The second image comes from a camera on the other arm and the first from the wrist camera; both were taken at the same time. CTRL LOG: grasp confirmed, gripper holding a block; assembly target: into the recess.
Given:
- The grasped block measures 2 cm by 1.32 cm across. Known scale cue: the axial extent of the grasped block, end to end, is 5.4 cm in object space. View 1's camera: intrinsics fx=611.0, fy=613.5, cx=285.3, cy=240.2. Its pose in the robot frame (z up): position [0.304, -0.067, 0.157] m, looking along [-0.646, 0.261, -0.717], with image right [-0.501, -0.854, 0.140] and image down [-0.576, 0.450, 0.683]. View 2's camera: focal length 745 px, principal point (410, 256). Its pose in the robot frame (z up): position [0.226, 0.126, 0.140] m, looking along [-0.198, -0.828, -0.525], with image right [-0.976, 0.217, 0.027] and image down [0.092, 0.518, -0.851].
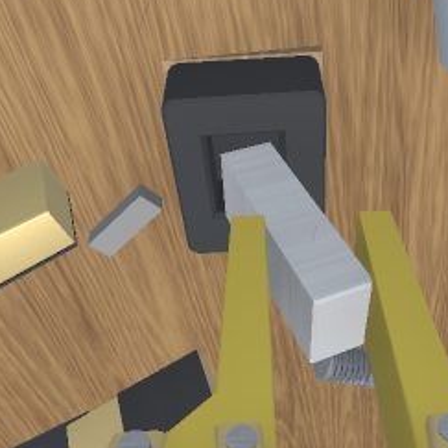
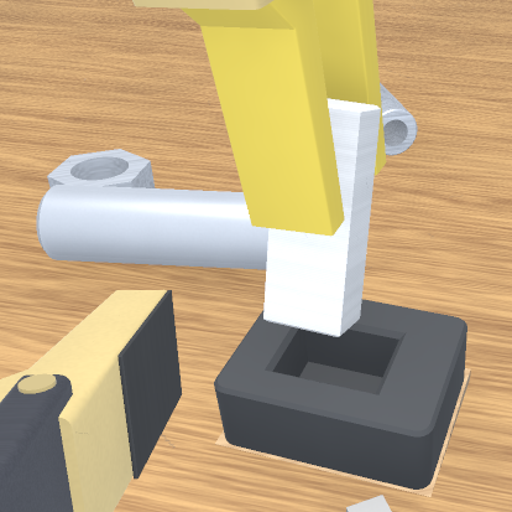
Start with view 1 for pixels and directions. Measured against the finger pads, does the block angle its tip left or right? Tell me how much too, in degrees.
20.9 degrees left
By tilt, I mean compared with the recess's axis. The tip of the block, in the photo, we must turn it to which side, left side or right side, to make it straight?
right
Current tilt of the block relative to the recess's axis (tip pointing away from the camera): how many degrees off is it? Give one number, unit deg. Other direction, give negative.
0.7
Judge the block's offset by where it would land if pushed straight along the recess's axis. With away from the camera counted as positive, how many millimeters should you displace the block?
6.1 mm
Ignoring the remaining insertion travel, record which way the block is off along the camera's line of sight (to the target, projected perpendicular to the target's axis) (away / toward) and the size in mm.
Toward, 6.1 mm
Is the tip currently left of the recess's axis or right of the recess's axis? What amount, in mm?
0.2 mm left
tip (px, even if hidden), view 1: (246, 178)
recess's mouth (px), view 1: (246, 177)
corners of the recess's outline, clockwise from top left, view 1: (205, 139), (280, 134), (284, 211), (216, 215)
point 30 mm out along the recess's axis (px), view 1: (248, 253)
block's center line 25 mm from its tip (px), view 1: (285, 238)
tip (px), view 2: (312, 321)
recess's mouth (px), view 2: (337, 351)
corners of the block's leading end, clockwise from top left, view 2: (267, 321), (288, 306), (355, 321), (338, 337)
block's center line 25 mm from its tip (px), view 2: (320, 223)
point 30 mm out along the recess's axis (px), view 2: (330, 254)
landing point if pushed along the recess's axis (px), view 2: (314, 346)
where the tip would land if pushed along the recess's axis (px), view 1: (245, 159)
